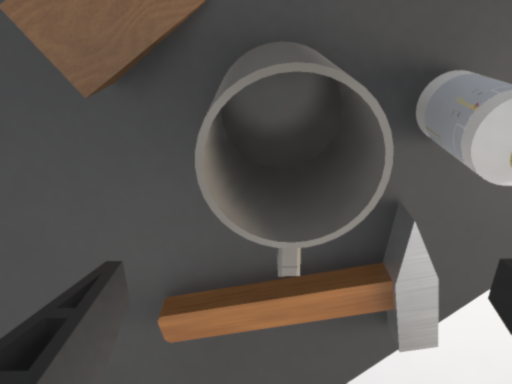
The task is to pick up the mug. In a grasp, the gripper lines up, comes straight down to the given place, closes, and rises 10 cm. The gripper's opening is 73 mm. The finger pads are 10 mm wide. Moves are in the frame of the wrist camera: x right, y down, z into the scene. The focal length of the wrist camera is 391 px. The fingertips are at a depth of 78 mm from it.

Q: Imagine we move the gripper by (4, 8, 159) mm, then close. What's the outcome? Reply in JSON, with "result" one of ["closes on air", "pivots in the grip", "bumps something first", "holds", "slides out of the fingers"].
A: {"result": "holds"}

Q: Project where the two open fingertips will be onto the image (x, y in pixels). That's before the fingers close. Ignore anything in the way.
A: (219, 233) and (339, 233)

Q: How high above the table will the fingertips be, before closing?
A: 61 mm

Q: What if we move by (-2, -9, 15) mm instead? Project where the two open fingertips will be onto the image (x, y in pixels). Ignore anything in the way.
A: (141, 230) and (448, 228)

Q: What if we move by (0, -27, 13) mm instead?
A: (145, 150) and (458, 148)

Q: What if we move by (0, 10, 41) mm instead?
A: (170, 283) and (411, 281)

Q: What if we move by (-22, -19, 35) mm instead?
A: (91, 187) and (344, 185)

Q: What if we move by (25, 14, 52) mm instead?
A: (252, 286) and (473, 285)

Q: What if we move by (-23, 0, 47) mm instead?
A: (102, 247) and (330, 246)

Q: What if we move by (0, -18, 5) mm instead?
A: (134, 191) and (478, 189)
